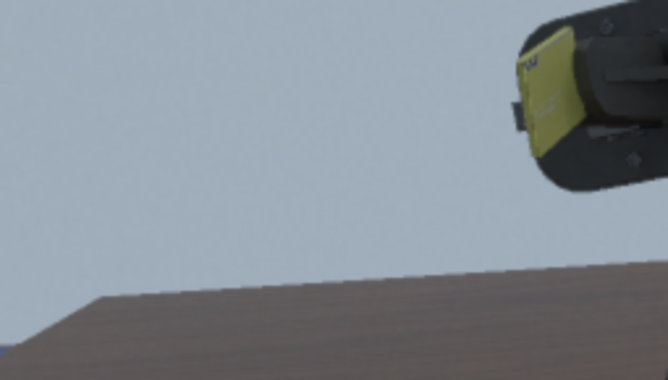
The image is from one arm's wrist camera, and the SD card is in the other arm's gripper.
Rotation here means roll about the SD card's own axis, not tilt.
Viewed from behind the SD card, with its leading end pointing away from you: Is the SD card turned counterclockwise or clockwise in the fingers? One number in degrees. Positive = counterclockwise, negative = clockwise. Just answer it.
12

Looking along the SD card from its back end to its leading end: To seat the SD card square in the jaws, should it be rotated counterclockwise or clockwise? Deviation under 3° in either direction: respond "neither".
clockwise

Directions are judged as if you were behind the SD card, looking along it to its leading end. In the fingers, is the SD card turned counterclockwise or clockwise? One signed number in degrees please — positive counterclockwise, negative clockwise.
12

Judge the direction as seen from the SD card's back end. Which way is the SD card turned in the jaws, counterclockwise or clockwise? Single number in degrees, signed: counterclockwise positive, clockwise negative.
12
